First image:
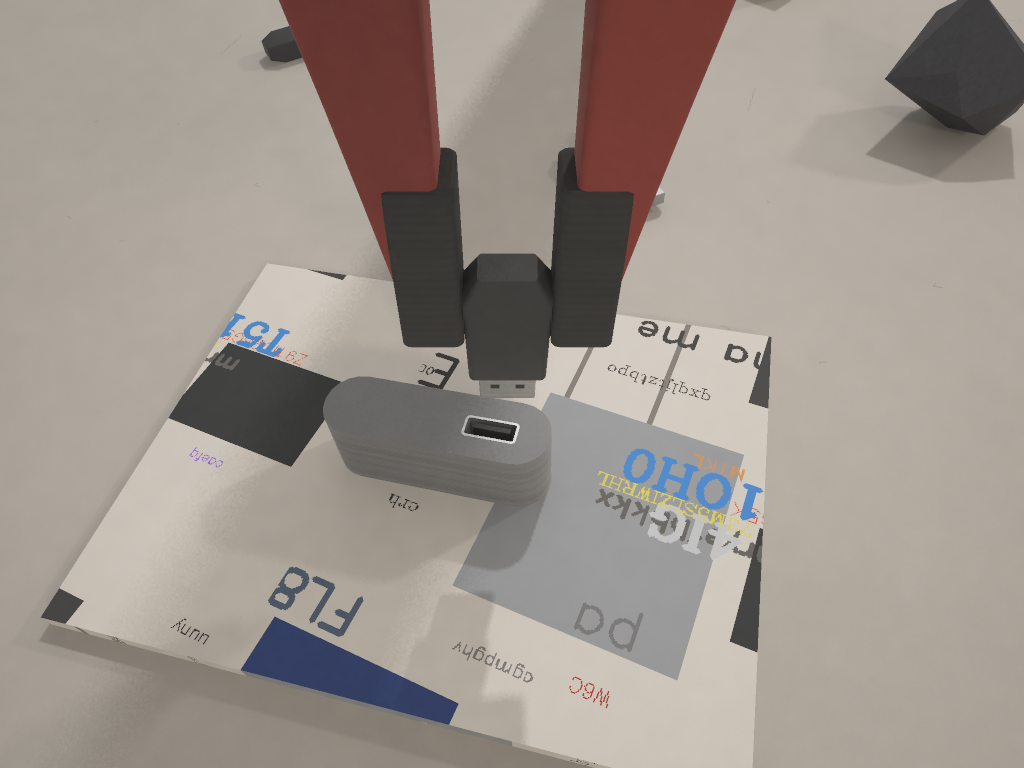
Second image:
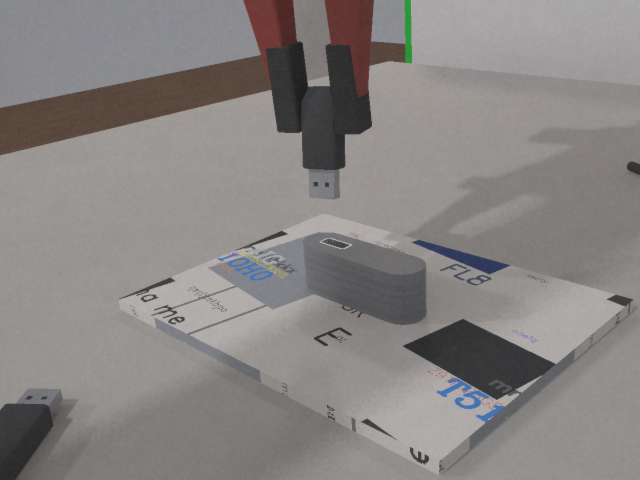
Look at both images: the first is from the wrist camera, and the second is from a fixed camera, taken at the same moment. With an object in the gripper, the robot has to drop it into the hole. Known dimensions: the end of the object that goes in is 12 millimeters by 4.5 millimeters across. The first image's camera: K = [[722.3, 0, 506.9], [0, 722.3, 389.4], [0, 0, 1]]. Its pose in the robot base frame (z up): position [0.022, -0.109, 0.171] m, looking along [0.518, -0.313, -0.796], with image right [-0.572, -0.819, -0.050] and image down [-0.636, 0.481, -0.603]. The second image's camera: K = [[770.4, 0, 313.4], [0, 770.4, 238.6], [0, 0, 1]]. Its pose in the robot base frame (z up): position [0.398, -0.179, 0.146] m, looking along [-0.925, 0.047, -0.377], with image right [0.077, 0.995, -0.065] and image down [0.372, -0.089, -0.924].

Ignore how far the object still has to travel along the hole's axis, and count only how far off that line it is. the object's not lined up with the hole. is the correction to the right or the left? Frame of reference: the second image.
to the right

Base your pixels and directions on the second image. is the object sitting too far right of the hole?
no

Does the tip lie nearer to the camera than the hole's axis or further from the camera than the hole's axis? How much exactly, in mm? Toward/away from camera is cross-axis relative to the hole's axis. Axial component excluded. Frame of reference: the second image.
4.3 mm further

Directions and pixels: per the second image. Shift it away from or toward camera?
Toward

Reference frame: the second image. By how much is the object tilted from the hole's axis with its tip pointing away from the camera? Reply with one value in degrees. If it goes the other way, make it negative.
-10

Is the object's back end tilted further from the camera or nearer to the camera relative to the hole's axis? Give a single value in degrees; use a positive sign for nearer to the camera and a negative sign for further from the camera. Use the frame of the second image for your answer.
-10

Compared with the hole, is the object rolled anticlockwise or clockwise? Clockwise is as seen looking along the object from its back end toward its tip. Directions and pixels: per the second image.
anticlockwise

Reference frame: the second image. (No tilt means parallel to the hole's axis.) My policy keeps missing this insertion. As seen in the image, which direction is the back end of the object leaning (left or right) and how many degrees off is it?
Right, 3 degrees
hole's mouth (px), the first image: (490, 429)
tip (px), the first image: (507, 389)
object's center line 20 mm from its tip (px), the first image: (507, 342)
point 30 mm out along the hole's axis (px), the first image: (480, 349)
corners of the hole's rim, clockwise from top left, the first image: (468, 417), (517, 425), (512, 442), (463, 433)
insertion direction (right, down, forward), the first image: [0.05, 0.60, 0.80]
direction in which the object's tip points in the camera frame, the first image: [0.00, 0.46, 0.89]
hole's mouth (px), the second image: (335, 243)
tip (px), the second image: (324, 197)
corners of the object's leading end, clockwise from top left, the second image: (308, 197), (314, 196), (340, 197), (334, 199)
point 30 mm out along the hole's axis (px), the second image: (331, 173)
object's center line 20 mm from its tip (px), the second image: (323, 148)
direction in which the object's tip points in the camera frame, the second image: [0.02, 0.98, 0.21]
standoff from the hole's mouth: 18.5 mm
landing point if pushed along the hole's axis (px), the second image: (327, 240)
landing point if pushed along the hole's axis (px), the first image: (511, 435)

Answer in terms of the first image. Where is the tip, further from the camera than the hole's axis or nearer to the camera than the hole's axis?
nearer

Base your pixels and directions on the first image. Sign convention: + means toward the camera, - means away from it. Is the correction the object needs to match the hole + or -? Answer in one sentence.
The correction is -.

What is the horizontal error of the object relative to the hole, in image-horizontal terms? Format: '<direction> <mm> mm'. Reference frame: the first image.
right 4.9 mm
